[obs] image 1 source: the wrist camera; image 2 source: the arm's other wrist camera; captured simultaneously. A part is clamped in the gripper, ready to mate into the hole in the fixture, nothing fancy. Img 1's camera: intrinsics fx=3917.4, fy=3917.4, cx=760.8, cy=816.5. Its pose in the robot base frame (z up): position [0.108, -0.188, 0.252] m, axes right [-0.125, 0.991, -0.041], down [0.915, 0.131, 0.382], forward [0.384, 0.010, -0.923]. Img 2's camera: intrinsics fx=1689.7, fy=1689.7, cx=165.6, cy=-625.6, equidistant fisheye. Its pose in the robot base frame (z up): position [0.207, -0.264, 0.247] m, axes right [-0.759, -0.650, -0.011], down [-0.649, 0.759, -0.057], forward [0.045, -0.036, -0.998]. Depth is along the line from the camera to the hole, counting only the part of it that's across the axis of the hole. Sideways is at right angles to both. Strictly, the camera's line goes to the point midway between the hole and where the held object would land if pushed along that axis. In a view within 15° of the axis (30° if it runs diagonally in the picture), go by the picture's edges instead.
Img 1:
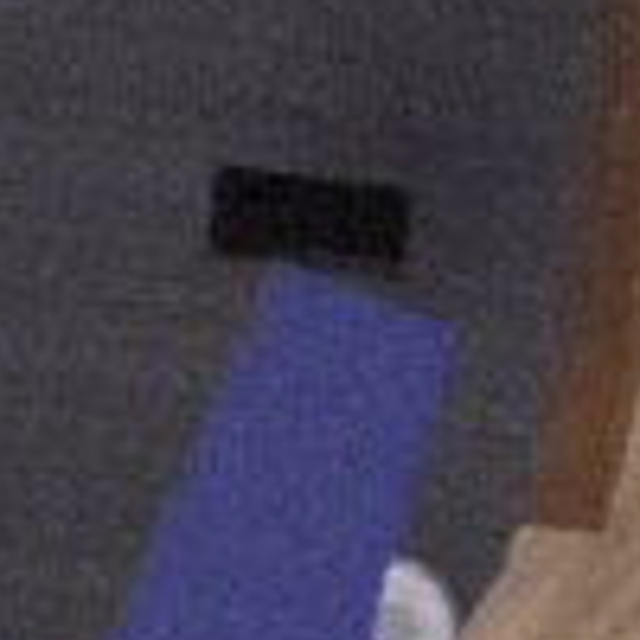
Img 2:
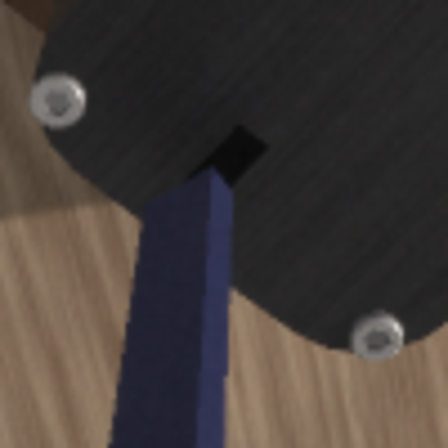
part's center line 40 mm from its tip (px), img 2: (170, 402)
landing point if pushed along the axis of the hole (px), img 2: (188, 170)
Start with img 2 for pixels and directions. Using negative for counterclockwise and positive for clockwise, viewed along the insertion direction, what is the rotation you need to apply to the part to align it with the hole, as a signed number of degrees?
-15°
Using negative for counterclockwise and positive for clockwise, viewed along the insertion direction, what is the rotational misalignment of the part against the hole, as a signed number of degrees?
+15°
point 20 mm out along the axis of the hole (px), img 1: (237, 339)
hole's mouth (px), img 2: (226, 164)
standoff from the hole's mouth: 8 mm
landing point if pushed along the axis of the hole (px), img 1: (373, 287)
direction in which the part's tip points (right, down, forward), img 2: [0.05, 0.04, 1.00]
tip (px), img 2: (188, 199)
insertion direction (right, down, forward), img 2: [0.01, 0.06, 1.00]
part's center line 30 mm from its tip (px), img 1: (268, 563)
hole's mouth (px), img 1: (309, 222)
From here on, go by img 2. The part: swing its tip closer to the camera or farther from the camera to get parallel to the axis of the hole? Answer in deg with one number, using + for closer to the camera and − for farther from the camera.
-1
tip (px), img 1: (350, 332)
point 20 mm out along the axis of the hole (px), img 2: (231, 244)
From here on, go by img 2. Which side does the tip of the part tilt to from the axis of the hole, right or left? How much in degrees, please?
right, 2 degrees
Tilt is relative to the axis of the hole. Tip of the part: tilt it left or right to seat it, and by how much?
Left by 2°
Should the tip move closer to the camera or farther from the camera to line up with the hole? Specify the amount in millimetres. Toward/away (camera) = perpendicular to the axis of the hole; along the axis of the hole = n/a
closer, 1 mm
